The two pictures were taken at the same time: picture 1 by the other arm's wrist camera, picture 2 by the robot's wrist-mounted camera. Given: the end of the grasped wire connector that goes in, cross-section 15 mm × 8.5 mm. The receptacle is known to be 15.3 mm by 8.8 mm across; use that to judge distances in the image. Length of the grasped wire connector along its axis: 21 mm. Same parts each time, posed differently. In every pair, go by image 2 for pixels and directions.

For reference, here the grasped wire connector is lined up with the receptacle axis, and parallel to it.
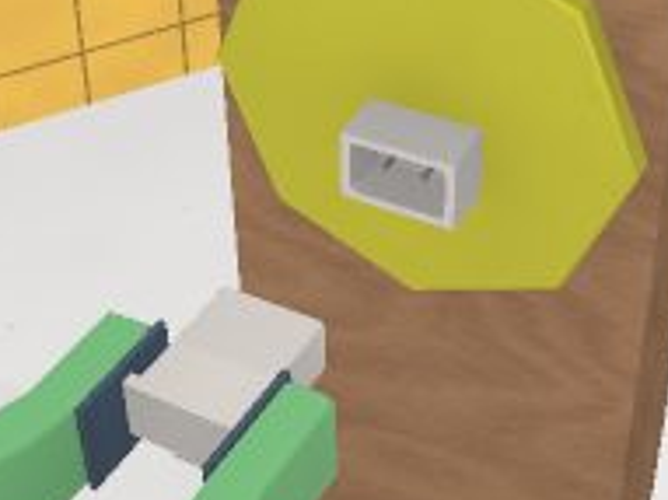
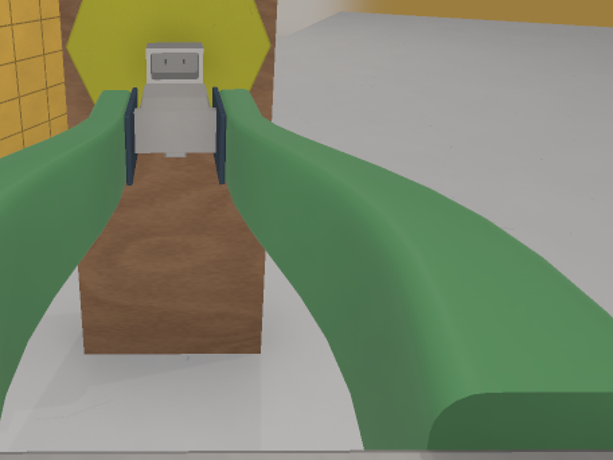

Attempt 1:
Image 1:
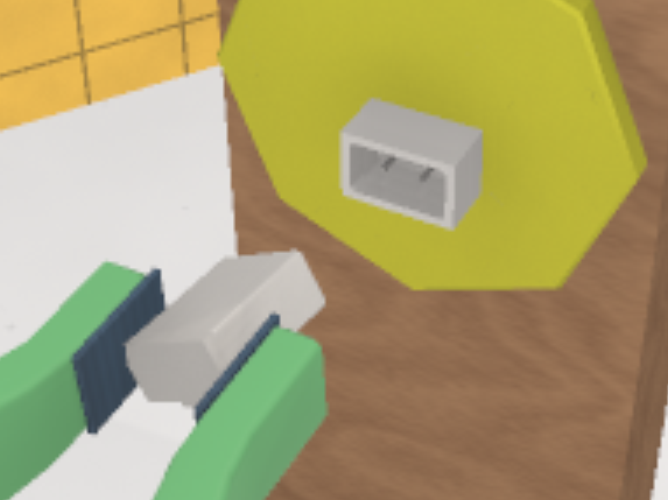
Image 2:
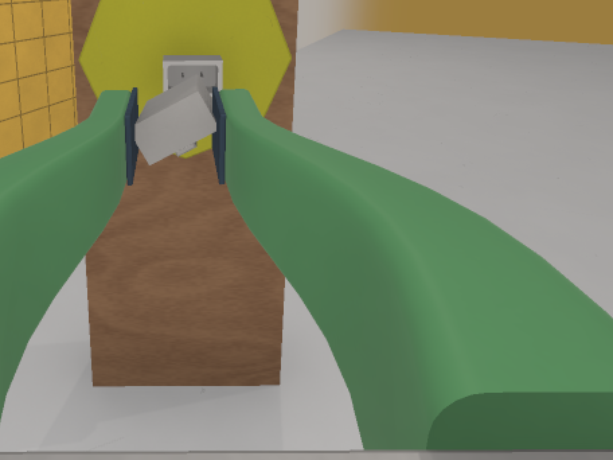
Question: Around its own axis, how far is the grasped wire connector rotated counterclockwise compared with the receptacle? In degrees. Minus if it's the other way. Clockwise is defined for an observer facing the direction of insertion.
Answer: 29.3
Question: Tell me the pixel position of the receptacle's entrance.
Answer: [192, 79]

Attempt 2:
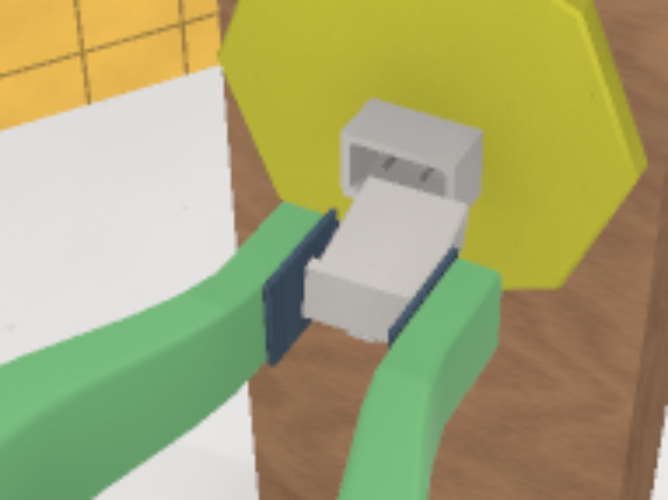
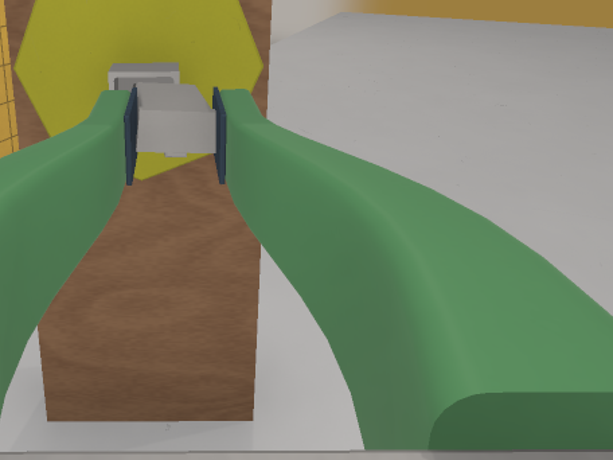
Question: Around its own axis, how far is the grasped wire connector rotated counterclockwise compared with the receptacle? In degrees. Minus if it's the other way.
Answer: -5.6
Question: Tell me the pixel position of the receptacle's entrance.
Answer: [144, 93]
